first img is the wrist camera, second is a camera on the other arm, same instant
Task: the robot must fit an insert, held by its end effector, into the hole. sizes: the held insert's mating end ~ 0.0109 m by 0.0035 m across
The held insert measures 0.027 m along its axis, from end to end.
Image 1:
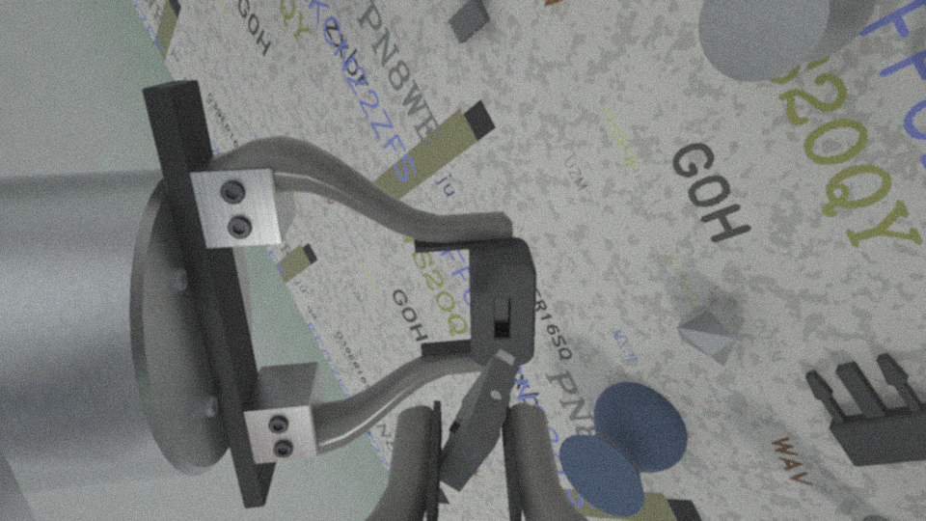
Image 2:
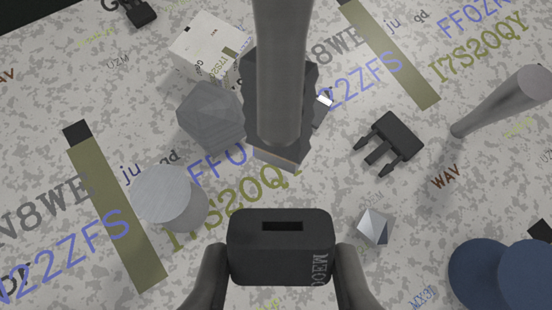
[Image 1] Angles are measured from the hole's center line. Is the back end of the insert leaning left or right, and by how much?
Left, 15°

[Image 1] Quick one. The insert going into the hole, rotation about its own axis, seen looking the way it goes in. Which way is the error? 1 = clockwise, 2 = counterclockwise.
1

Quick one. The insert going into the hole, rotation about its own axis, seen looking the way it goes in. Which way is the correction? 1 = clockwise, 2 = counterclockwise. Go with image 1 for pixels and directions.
2

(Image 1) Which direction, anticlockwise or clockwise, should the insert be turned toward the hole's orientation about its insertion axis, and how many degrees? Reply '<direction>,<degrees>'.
anticlockwise,29

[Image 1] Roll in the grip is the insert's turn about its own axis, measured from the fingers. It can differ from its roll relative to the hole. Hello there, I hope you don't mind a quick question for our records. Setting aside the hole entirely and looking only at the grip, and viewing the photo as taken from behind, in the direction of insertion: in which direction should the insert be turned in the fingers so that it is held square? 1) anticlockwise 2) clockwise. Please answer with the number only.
1

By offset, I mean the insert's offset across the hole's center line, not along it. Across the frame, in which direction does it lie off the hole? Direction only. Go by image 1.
left

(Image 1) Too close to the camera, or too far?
Too close.

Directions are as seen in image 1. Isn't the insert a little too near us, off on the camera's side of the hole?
Yes

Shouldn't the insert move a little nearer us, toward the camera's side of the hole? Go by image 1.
No
